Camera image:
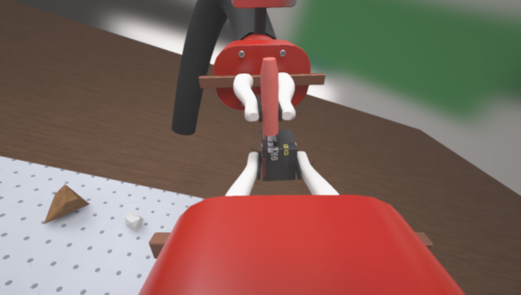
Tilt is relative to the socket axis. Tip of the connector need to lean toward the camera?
Yes
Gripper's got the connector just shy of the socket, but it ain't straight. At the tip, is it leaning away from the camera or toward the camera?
Away
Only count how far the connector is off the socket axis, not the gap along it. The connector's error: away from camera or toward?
Toward the camera.
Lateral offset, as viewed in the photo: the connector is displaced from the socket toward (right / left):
Left
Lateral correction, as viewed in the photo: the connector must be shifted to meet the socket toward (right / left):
Right
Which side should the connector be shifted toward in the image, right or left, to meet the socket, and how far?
Right, 2 mm
